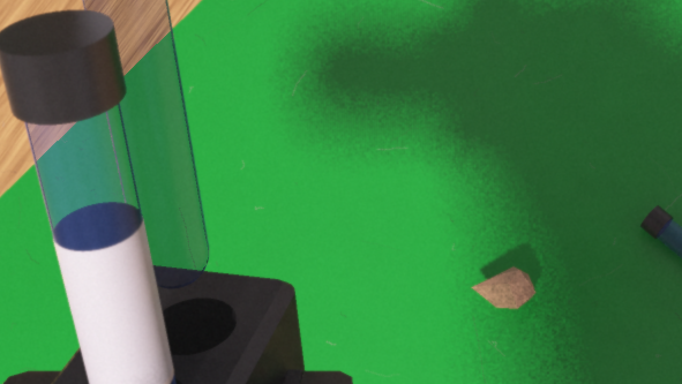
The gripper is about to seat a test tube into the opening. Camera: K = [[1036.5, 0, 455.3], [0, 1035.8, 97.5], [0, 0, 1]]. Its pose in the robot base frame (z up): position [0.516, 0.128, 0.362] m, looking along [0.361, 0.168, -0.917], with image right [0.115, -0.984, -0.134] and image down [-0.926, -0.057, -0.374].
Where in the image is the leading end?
[178, 280]
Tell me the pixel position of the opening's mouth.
[192, 325]
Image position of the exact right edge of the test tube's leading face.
[194, 277]
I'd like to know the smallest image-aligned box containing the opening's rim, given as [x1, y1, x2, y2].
[147, 298, 236, 355]
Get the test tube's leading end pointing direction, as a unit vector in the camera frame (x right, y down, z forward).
[0.03, 0.88, 0.47]
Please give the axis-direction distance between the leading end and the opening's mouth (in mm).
4
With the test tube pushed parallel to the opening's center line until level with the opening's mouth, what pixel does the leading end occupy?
[183, 308]
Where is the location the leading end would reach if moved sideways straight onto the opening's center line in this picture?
[187, 297]
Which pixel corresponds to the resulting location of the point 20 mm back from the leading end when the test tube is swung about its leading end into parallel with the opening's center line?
[151, 134]
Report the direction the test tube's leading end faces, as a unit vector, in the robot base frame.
[-0.64, 0.00, -0.76]
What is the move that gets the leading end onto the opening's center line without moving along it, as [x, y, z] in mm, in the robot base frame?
[-2.2, -2.3, 1.9]
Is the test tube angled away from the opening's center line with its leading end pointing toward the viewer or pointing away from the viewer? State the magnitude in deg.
0°
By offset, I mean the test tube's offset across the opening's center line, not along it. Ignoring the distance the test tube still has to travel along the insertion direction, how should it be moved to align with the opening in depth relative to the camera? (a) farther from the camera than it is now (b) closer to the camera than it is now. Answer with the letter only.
b
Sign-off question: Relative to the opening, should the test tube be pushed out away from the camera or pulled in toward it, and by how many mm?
In toward the camera, 4 mm
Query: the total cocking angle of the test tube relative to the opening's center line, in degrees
0
